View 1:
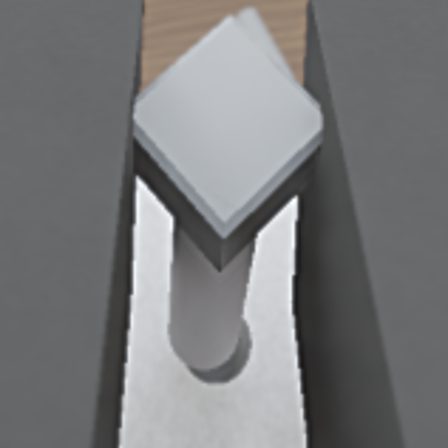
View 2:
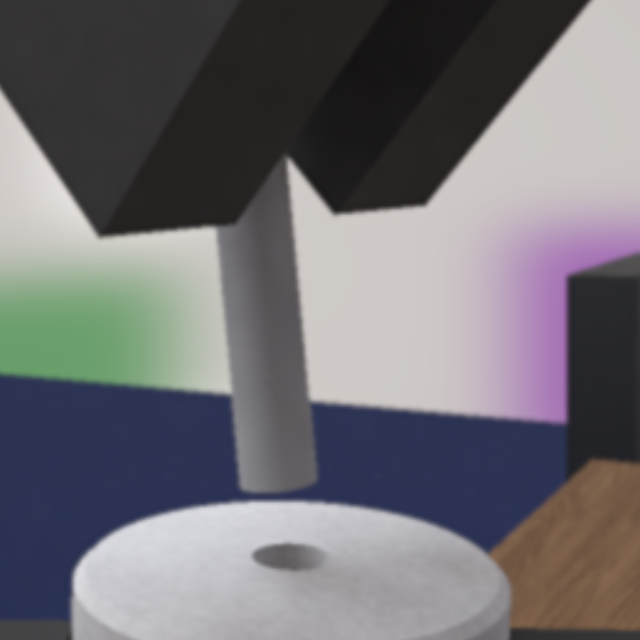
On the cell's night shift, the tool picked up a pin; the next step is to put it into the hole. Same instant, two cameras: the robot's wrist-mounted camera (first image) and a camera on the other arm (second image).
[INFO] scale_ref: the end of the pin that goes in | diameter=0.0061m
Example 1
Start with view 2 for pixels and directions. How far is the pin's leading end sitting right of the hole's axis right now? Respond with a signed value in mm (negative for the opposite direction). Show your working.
Tip at x=278, y=482, hole at x=291, y=556
Gap along the axis ≈ 6.4 mm
Pushed straight in, it lands at x=276, y=561
Its miss has a component of 14.5 px left
Scale that way ≈ 12.53 px/mm
Offset = 14.5 / 12.53 = 1.2 mm
Final answer: -1.2

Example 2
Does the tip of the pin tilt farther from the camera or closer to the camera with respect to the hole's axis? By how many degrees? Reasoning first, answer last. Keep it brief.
If it were straight, the pin would be seen about 74° from end-on
It's seen about 76° from end-on
Its back end leans 76 - 74 = 2° farther from the camera, so its tip points closer to the camera
Final answer: 2° closer

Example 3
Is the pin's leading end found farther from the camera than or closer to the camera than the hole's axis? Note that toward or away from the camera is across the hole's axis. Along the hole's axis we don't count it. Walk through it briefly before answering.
Tip at x=278, y=482, hole at x=291, y=556
Gap along the axis ≈ 6.4 mm
Pushed straight in, it lands at x=276, y=561
Its miss has a component of 5.0 px closer to the camera
Scale that way ≈ 4.32 px/mm
Offset = 5.0 / 4.32 = 1.2 mm
Final answer: closer

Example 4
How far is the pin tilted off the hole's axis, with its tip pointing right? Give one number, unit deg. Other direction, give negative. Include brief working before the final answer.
Tip at x=278, y=482
20 mm back along its center line: x=254, y=229
If it were straight, that would be at x=285, y=228
The difference has a component of 31.1 px left
At about 12.89 px/mm, that's 31.1 / 12.89 = 2.4 mm
Its back end leans asin(2.4 / 20) = 7° that way, so its tip points right
Final answer: 7
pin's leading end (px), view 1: x=203, y=329
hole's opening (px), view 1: x=215, y=342
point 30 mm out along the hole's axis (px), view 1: x=255, y=276
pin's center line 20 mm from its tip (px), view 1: x=212, y=248
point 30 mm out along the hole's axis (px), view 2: x=302, y=181
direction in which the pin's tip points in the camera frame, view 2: [0.09, 0.99, 0.05]
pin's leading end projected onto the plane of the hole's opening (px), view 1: x=197, y=340

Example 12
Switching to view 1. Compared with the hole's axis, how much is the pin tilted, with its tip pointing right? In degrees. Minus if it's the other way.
3

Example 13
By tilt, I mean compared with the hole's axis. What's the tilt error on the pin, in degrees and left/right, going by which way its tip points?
3° right

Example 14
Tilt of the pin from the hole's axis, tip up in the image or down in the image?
down

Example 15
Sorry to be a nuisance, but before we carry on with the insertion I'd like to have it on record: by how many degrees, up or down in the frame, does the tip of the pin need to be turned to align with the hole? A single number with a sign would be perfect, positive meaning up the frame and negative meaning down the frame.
+7°
